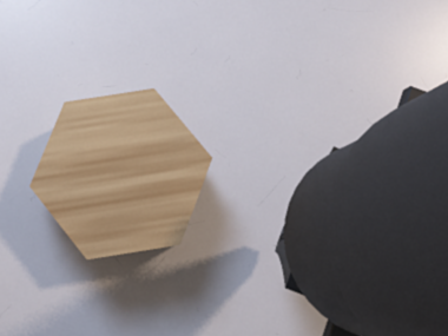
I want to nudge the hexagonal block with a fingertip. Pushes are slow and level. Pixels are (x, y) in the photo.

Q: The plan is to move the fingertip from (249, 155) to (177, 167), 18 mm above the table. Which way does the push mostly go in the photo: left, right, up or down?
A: left

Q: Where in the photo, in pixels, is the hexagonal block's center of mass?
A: (122, 176)

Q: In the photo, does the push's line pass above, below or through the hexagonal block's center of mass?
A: Through it

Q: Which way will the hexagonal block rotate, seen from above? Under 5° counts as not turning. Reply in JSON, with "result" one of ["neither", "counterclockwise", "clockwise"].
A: {"result": "neither"}
